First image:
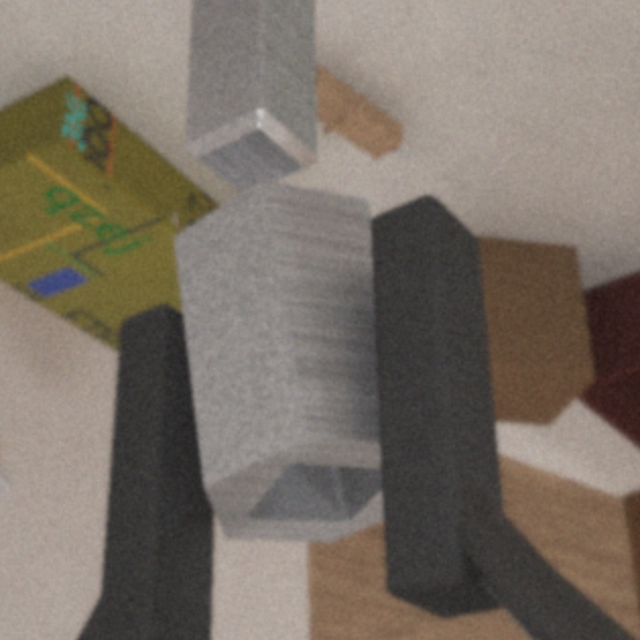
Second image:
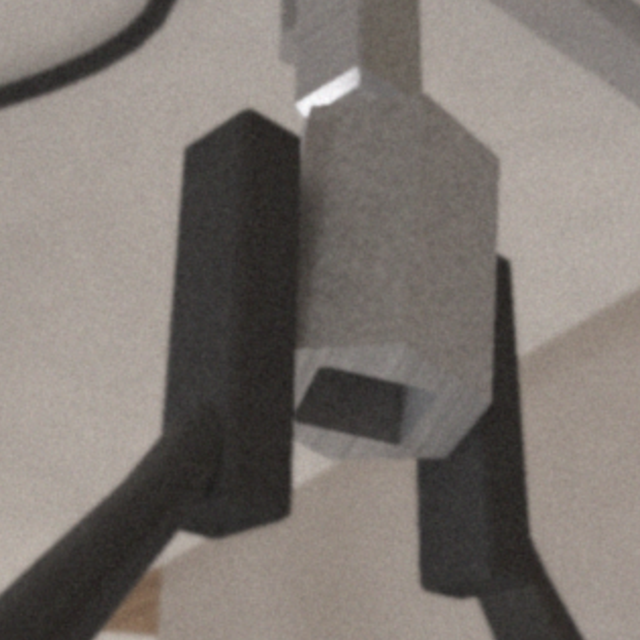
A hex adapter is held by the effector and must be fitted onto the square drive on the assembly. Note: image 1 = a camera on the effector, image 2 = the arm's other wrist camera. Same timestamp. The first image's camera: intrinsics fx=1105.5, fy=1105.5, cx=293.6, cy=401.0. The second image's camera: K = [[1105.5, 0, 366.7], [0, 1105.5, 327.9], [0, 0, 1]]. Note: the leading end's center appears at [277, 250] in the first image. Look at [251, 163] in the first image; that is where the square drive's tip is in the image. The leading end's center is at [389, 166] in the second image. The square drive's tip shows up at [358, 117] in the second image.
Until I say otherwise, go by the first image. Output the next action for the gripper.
Swing the hex adapter's tail end 8° left and 5° farther from the camera, pivoting on its leading end. Twist it 30° clockwise, as seen from its tail end. Move the hex adapter 3 mm left and 3 mm closer to the camera. Then push it straight on.
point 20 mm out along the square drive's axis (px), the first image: [249, 346]
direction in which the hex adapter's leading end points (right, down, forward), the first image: [-0.15, -0.85, 0.50]
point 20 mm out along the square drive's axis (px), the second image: [359, 295]
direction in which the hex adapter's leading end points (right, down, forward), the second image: [0.09, -0.83, 0.55]
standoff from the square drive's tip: 8 mm
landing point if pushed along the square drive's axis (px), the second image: [388, 99]
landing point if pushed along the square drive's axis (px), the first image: [277, 184]
